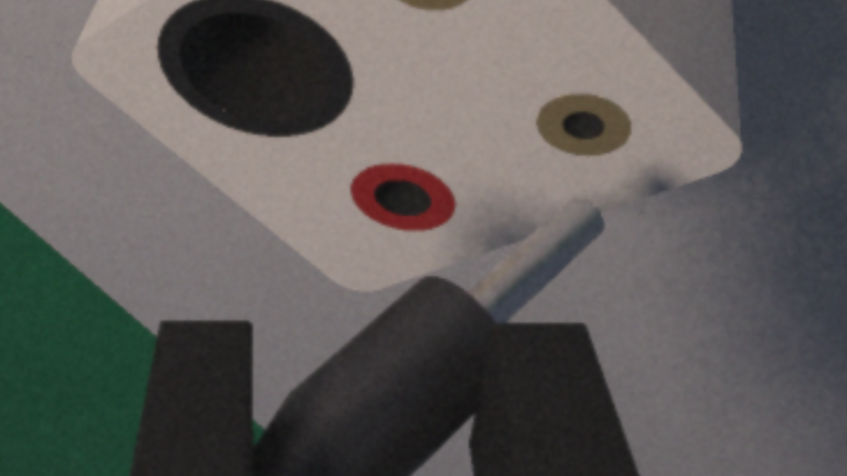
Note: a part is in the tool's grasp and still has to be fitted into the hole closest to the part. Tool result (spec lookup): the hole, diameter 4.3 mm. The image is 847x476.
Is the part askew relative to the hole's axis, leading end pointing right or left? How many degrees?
right, 33°
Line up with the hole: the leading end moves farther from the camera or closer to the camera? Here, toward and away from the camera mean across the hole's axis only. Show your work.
Leading end at (589, 212), hole at (583, 125)
Gap along the axis ≈ 15.7 mm
Pushed straight in, it lands at (595, 88)
Its miss has a component of 37.3 px closer to the camera
Scale that way ≈ 6.66 px/mm
Offset = 37.3 / 6.66 = 5.6 mm
Answer: farther
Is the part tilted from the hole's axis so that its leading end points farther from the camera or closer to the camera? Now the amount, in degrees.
farther, 6°
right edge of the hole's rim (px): (605, 127)
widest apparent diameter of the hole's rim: 43 px
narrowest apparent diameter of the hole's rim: 28 px
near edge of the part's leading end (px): (591, 202)
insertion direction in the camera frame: [0.24, -0.66, 0.71]
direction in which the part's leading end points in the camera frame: [0.74, -0.45, 0.50]
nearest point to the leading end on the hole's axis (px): (576, 248)
